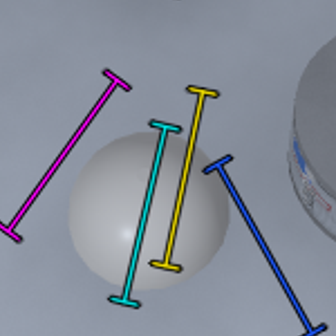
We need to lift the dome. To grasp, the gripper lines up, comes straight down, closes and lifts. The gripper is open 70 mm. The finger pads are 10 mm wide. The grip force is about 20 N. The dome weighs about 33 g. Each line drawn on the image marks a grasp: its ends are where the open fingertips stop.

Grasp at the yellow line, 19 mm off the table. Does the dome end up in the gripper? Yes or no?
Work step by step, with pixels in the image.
Open fingertips: (165, 266) and (202, 91)
Way in: clear.
The fingers overlap it by 9 mm from their tips.
They meet a corner or a slope.
That's too steep for friction to hold.
Answer: No
